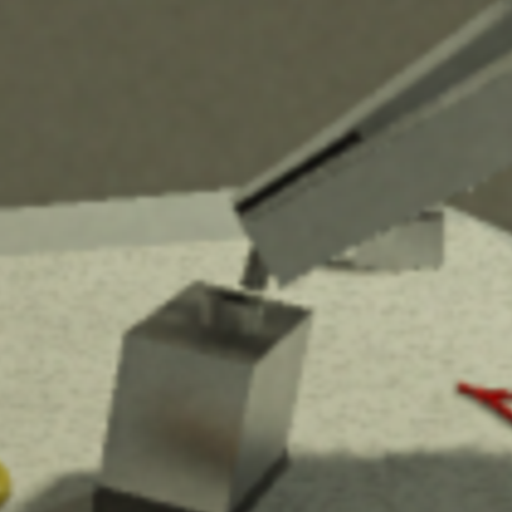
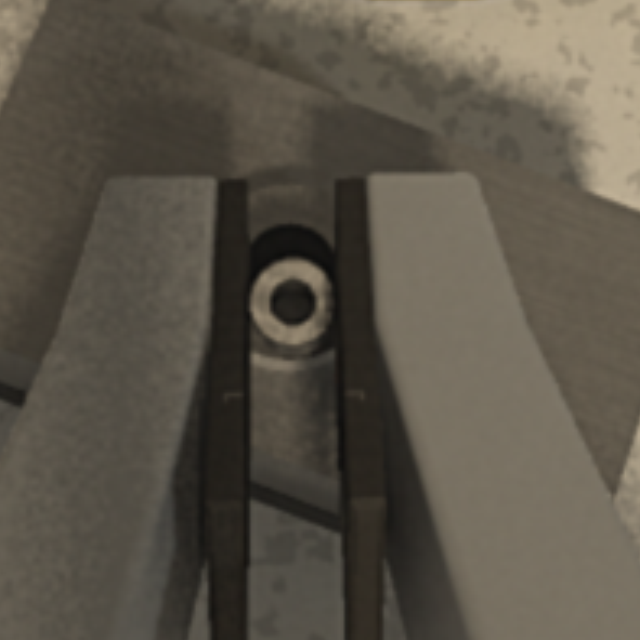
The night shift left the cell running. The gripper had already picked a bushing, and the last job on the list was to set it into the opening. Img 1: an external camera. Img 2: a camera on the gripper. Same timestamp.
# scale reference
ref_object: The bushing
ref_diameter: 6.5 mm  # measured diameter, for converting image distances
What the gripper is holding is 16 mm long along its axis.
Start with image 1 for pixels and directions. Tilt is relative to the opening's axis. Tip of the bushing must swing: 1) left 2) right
2
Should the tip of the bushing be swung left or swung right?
It should be swung right.
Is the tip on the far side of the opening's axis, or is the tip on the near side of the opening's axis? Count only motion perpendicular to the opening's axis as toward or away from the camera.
Far side
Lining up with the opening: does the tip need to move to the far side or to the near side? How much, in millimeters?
0.9 mm to the near side
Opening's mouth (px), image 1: (233, 297)
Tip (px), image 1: (252, 288)
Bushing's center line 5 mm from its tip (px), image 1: (258, 268)
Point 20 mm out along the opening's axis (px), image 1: (248, 215)
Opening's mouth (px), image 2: (289, 271)
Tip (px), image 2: (293, 315)
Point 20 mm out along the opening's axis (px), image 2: (292, 222)
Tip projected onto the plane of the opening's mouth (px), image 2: (292, 320)
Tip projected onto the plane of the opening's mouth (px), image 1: (250, 299)
